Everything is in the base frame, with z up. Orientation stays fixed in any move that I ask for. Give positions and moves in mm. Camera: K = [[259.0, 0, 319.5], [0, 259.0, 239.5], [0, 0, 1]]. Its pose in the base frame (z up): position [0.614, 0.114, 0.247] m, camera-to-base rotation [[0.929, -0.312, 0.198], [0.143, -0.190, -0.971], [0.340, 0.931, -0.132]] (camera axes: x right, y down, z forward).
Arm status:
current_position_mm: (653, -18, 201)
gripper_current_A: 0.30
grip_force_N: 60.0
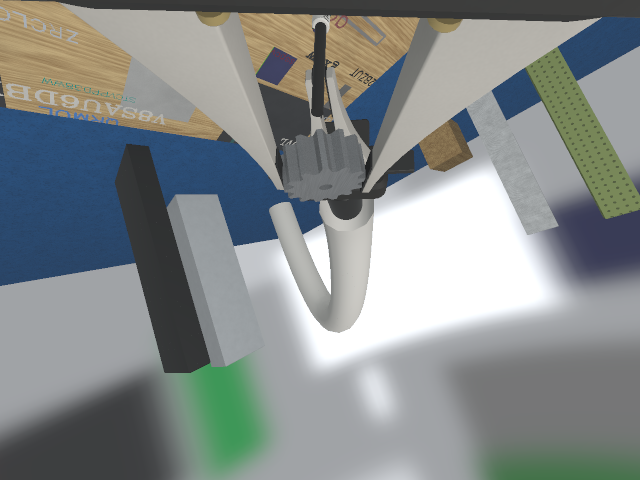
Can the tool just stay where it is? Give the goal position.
(653, -18, 201)
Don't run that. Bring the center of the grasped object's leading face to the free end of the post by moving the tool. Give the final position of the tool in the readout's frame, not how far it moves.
(658, -15, 181)
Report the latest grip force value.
60.0 N
